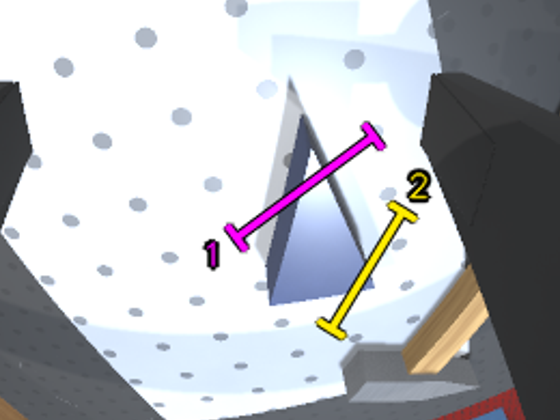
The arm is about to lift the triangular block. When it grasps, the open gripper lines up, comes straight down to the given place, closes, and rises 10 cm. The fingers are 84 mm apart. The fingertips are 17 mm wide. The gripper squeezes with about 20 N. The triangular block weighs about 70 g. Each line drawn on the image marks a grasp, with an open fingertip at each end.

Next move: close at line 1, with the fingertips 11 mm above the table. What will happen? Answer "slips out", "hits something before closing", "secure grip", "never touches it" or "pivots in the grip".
secure grip
